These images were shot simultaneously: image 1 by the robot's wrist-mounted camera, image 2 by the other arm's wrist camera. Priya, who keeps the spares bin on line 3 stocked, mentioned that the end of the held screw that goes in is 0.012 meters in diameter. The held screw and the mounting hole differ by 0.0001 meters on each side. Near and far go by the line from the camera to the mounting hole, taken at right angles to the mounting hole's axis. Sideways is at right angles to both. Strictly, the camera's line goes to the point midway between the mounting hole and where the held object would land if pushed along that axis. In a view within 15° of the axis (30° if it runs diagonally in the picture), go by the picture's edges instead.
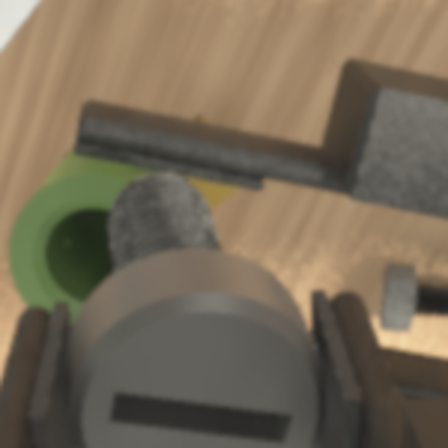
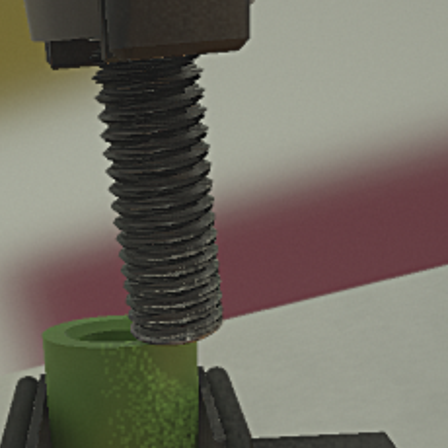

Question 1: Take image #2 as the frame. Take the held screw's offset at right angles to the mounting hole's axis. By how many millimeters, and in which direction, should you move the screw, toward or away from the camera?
6 mm away from the camera
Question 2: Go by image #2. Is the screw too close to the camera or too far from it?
Too close
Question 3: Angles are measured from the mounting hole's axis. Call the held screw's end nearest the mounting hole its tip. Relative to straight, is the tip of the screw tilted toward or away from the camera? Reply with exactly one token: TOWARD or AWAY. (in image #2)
AWAY
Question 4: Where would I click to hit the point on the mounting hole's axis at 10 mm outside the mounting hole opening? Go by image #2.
[115, 253]
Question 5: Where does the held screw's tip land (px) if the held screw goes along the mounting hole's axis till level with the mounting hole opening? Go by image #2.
[177, 337]
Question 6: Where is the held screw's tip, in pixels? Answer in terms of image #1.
[158, 218]
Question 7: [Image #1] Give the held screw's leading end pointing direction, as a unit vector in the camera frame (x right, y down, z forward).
[-0.10, -0.53, 0.84]
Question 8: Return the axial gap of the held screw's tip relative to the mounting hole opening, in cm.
0.1 cm
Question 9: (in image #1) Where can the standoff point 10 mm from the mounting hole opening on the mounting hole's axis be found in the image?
[80, 285]
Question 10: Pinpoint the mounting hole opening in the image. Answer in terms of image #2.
[119, 329]
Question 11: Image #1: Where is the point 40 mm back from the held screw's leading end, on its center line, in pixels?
[196, 395]
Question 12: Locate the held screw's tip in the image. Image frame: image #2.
[177, 326]
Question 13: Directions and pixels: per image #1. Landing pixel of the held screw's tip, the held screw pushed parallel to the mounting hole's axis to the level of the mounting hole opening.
[159, 215]
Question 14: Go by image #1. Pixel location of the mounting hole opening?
[93, 260]
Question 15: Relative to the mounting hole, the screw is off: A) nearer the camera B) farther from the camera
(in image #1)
A
